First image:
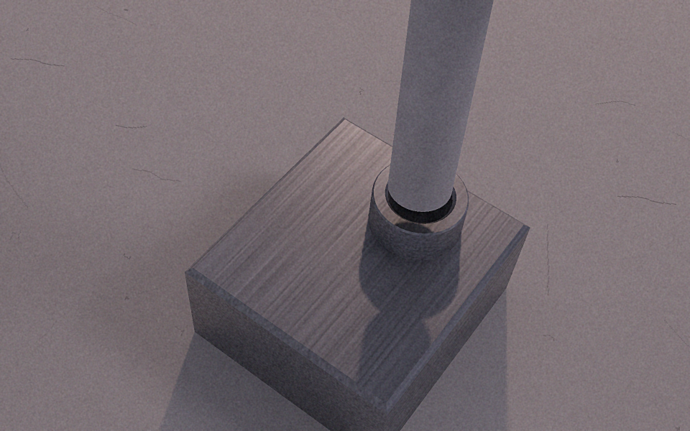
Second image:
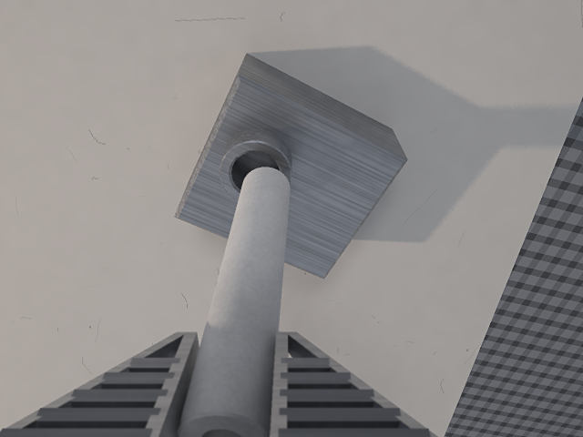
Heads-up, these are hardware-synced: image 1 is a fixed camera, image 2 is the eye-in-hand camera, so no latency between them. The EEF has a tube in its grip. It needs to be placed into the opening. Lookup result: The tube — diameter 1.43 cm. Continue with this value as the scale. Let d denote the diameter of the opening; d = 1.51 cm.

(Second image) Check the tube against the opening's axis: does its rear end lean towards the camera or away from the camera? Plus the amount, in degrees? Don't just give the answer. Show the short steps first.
If it were straight, the tube would be seen about 28° from end-on
It's seen about 29° from end-on
Its rear end leans 29 - 28 = 1° away from the camera, so its tip points towards the camera
Answer: 1° away
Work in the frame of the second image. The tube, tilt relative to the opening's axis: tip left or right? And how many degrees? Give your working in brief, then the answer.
Tip at [266, 188]
50 mm back along its center line: [246, 304]
If it were straight, that would be at [255, 300]
The difference has a component of 8.5 px left
At about 4.81 px/mm, that's 8.5 / 4.81 = 1.8 mm
Its rear end leans asin(1.8 / 50) = 2° that way, so its tip points right
Answer: 2° right
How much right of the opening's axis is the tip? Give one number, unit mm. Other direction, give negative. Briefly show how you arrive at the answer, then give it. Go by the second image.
Tip at [266, 188], opening at [255, 175]
Gap along the axis ≈ 7.5 mm
Pushed straight in, it lands at [267, 177]
Its miss has a component of 12.1 px right
Scale that way ≈ 3.23 px/mm
Offset = 12.1 / 3.23 = 3.7 mm
Answer: 3.7
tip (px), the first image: [420, 186]
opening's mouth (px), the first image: [420, 194]
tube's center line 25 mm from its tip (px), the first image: [433, 105]
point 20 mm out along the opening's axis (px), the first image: [432, 137]
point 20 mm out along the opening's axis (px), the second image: [250, 207]
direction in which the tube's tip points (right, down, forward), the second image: [0.04, -0.54, 0.84]
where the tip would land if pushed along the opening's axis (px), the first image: [415, 206]
